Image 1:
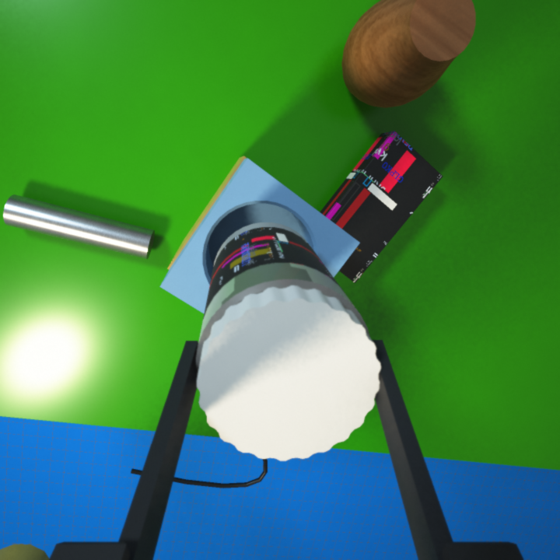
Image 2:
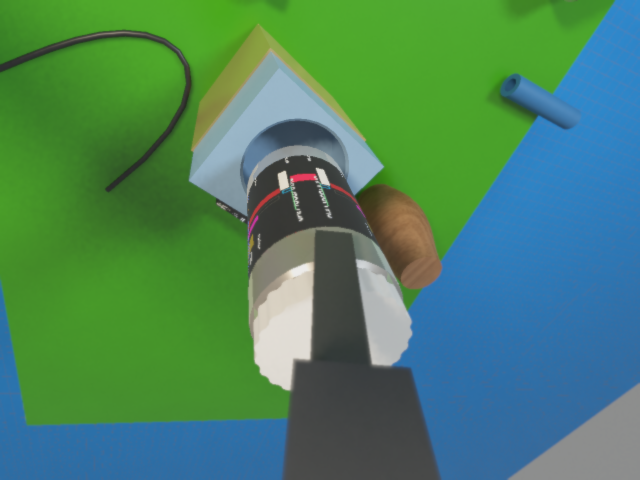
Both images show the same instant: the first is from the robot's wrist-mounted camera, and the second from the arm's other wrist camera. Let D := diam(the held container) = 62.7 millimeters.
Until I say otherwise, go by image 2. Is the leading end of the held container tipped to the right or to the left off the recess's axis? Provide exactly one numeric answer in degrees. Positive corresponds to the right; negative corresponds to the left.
2

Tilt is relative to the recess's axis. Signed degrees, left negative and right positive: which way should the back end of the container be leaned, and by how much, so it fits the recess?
+2°

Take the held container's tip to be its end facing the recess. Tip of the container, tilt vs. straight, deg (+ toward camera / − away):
-2°
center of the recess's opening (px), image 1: [261, 259]
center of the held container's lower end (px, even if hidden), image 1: [265, 273]
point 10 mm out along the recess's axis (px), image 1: [262, 262]
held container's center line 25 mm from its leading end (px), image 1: [268, 286]
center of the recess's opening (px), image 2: [296, 173]
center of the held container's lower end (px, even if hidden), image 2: [296, 191]
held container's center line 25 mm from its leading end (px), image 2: [301, 211]
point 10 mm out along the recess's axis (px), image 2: [298, 180]
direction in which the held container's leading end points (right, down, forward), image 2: [-0.17, -0.58, 0.80]
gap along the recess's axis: 24 mm
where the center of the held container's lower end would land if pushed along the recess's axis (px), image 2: [291, 174]
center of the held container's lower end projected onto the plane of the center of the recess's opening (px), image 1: [262, 263]

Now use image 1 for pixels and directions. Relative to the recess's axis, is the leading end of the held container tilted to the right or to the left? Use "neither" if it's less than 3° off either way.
neither
